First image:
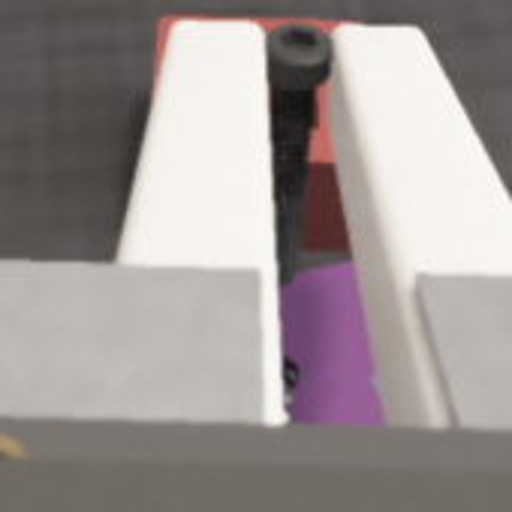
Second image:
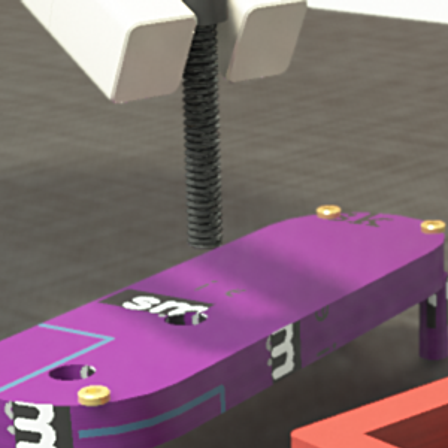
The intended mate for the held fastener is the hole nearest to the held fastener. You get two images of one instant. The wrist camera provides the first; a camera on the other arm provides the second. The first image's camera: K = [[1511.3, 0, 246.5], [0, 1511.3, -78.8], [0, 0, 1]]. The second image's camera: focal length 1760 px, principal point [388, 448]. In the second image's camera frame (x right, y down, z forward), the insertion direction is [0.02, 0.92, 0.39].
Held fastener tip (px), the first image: [276, 273]
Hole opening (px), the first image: [274, 373]
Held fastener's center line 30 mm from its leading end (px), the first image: [295, 75]
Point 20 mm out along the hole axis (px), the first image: [281, 265]
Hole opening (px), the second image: [185, 318]
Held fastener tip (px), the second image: [205, 243]
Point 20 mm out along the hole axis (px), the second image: [176, 180]
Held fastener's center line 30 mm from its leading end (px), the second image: [198, 25]
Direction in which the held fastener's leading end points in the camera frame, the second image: [-0.02, 0.88, 0.47]
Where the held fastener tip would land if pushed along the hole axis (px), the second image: [210, 327]
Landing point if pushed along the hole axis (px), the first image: [273, 337]
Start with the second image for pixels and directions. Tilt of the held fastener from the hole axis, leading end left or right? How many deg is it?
Left, 1.4°
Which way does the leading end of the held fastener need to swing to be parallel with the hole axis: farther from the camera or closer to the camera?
Closer
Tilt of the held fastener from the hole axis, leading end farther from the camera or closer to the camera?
Farther
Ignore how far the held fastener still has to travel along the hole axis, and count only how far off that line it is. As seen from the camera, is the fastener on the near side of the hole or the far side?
near
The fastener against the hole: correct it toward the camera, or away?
away
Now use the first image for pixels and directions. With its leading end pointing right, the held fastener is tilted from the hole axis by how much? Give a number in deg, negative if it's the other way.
-1.7
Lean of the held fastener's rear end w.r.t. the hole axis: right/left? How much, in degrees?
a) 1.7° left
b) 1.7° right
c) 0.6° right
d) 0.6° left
b
